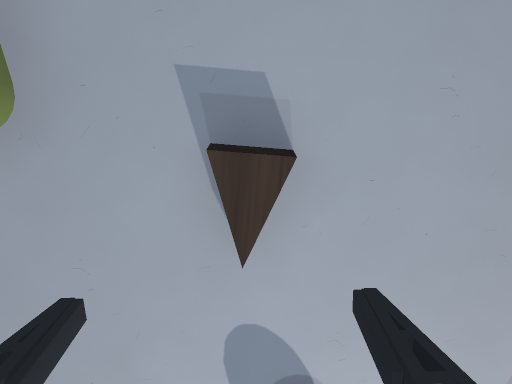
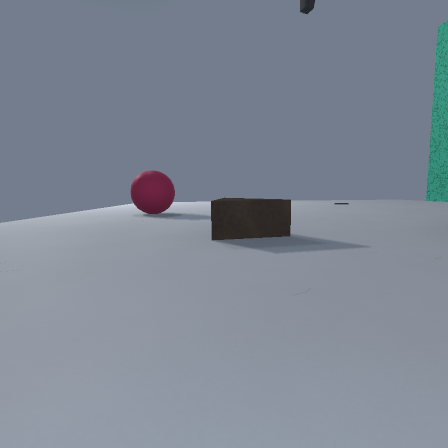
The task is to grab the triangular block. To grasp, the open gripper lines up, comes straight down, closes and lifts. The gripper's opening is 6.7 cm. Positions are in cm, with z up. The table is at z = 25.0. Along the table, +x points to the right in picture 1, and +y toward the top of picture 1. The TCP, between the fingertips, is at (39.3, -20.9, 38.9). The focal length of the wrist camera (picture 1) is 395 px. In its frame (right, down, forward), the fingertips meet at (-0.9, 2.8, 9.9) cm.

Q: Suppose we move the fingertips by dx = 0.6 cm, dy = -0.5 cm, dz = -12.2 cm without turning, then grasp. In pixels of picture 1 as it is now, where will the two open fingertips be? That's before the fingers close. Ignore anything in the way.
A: (187, 191) and (309, 187)

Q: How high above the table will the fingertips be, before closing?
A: 1.6 cm

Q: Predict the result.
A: It's held firmly, and lifts cleanly.

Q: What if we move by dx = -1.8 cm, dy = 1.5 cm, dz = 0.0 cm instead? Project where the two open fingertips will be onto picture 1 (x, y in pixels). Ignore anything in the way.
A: (1, 252) and (281, 243)

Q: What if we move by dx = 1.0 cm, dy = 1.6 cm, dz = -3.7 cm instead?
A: (156, 203) and (358, 196)

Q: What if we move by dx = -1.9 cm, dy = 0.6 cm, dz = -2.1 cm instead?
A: (46, 250) and (271, 243)

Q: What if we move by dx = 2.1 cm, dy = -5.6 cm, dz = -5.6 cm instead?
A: (202, 350) and (359, 345)

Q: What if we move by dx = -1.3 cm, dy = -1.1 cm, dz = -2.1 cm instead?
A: (74, 301) and (290, 294)

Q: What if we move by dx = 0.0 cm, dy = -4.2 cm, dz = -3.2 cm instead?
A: (136, 360) and (322, 354)
